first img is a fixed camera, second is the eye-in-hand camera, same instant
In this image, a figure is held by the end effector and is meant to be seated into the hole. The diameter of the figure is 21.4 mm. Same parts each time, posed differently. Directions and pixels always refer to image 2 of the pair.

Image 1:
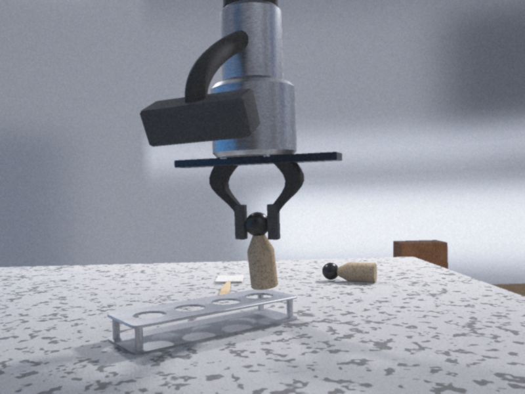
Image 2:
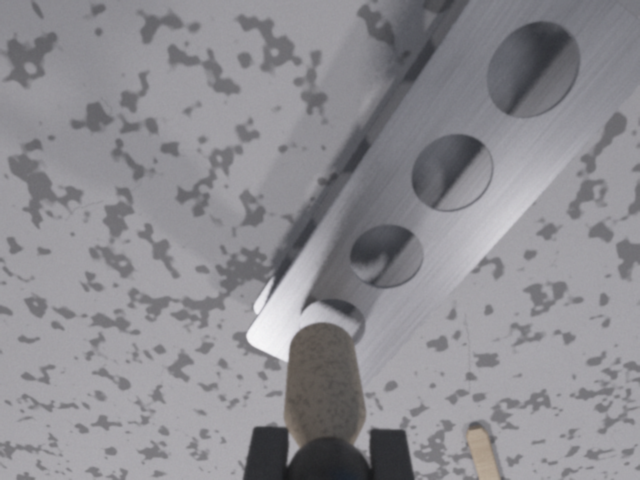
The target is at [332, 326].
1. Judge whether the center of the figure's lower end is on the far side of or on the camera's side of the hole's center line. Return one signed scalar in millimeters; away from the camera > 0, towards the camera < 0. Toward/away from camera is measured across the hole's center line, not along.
4.1

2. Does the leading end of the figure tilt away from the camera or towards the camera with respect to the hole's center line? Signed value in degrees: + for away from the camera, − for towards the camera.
6.7

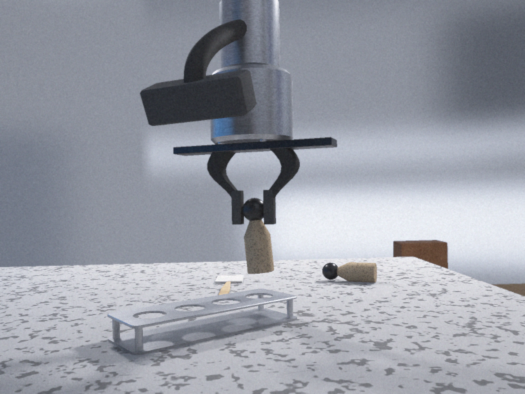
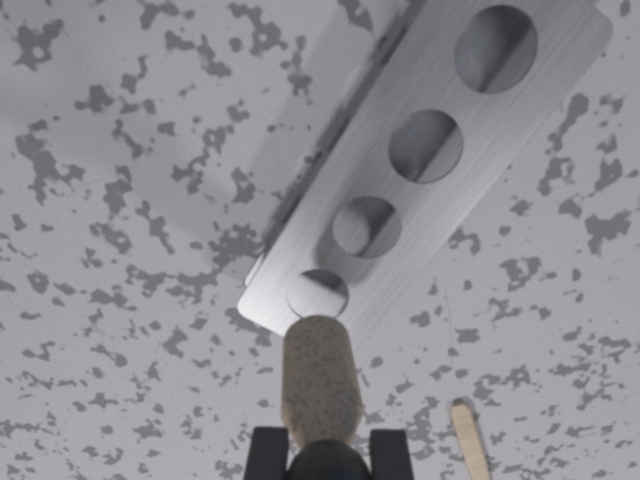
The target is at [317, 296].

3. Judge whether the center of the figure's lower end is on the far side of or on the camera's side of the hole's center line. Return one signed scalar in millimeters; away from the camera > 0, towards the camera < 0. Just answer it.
5.6

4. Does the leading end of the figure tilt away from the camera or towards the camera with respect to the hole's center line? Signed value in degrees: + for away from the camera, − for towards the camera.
0.3

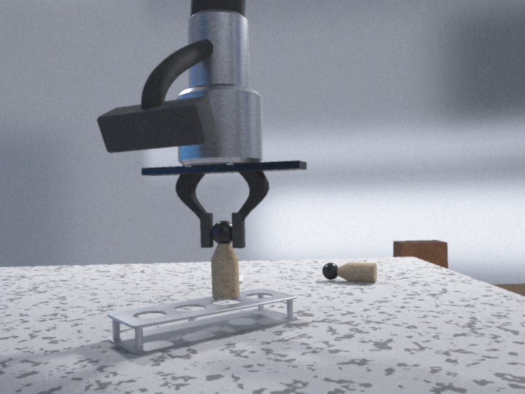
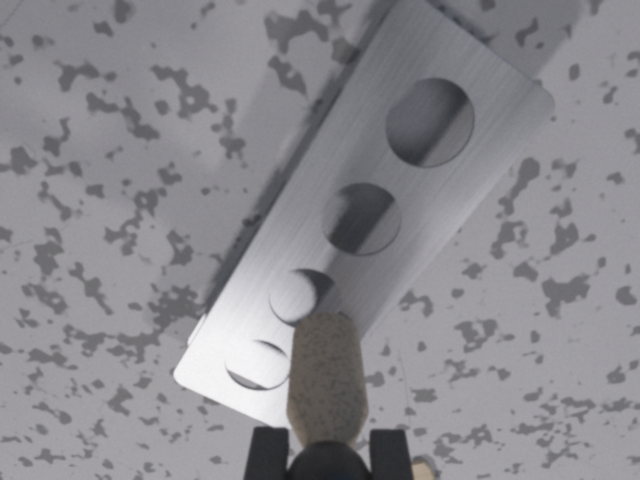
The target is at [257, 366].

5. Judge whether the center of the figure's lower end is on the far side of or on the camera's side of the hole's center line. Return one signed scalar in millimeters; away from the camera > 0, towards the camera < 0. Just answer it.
-15.3

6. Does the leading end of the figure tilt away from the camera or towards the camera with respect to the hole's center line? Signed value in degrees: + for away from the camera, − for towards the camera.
-1.2

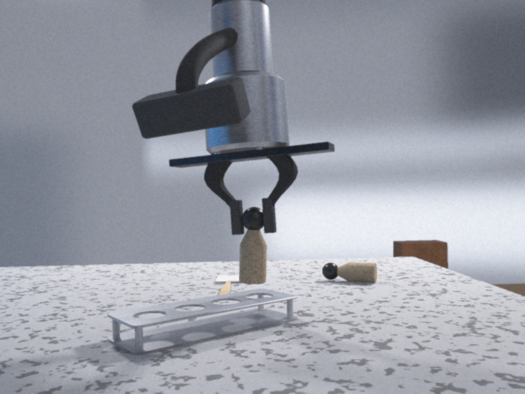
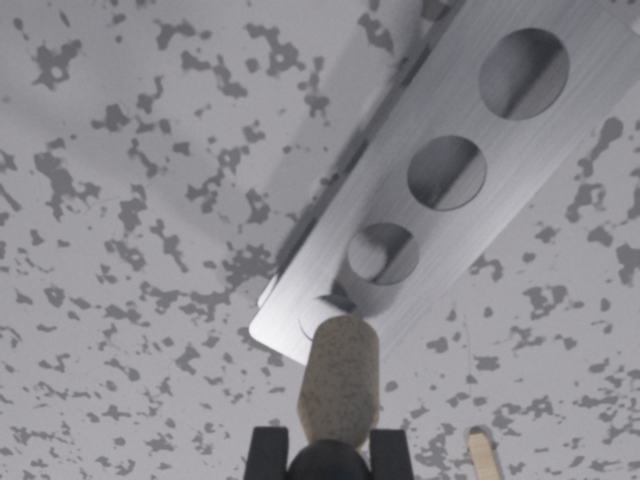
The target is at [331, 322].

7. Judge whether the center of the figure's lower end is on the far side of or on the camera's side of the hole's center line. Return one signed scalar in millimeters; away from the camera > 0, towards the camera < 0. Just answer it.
-0.3

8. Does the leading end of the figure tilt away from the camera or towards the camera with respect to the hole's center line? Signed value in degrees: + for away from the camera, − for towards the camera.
0.1

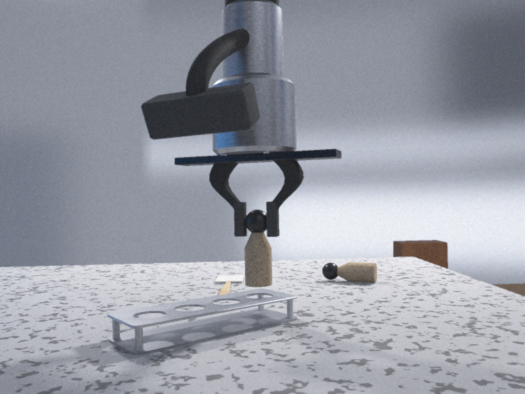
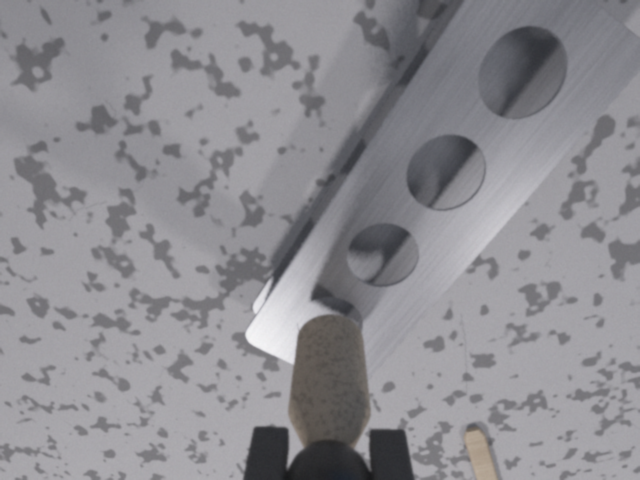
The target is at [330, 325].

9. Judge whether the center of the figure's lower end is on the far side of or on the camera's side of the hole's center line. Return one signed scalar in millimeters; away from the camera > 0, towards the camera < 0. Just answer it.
0.0

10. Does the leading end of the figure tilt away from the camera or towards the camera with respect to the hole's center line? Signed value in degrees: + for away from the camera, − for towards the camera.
0.0
